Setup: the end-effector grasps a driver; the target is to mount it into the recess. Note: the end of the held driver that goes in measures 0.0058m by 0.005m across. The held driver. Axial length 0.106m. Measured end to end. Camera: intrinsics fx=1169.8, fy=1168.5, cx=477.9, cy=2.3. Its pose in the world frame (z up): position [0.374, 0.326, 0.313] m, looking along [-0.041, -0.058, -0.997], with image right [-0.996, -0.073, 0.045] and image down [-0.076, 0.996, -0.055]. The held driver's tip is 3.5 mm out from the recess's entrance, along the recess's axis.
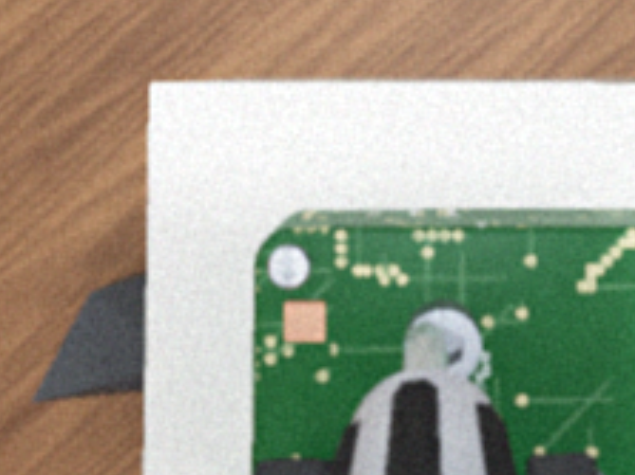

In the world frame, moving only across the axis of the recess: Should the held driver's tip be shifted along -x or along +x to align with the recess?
-x
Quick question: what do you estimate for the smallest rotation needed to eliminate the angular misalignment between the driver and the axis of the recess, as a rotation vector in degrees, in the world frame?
[0, 0, 0]
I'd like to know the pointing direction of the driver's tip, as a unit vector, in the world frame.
[0.00, 0.00, -1.00]
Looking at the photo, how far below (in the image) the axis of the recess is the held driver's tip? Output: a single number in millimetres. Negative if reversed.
-2
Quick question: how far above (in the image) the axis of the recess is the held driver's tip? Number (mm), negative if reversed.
+2
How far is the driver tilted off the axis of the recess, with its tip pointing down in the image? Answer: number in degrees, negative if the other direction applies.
0
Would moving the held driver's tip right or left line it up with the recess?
right
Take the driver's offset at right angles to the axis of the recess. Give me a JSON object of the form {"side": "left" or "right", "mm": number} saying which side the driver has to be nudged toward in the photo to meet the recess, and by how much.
{"side": "right", "mm": 2}
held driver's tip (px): (426, 339)
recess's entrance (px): (443, 348)
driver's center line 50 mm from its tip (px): (426, 460)
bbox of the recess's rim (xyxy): [423, 327, 462, 369]
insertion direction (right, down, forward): [-0.04, 0.05, 1.00]
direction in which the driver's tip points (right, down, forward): [-0.04, 0.05, 1.00]
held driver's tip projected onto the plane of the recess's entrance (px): (426, 333)
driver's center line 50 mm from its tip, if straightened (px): (426, 460)
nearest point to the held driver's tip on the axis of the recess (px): (443, 354)
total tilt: 0°
